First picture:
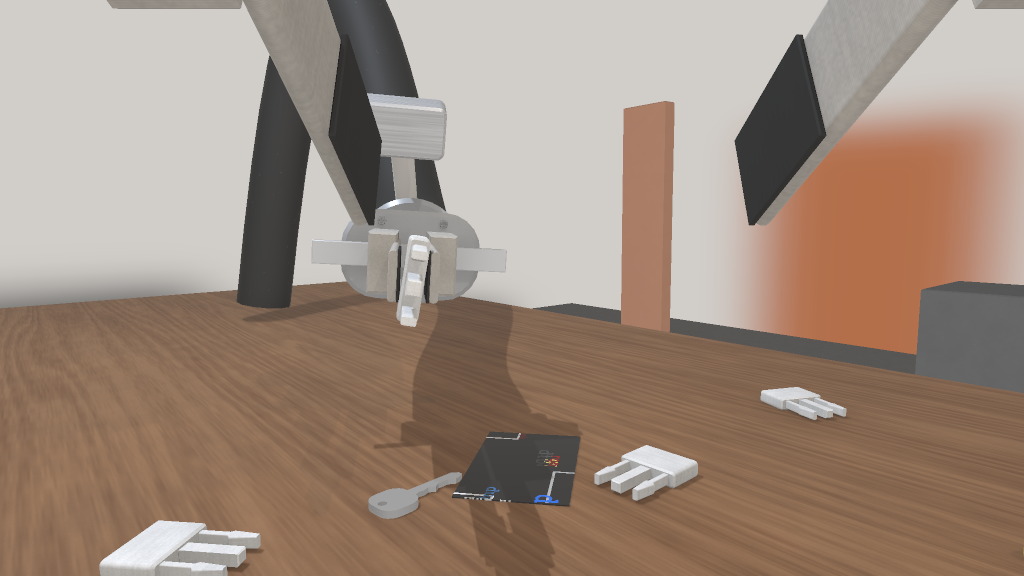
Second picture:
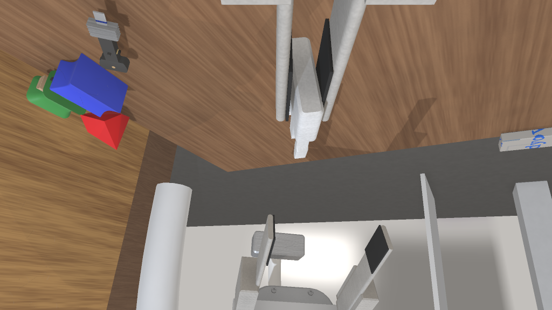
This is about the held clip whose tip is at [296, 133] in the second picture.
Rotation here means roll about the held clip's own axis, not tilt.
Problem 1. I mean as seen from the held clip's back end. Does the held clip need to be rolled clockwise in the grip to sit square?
Yes
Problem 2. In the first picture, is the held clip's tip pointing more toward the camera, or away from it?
Toward
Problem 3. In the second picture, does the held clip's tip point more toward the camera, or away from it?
Away
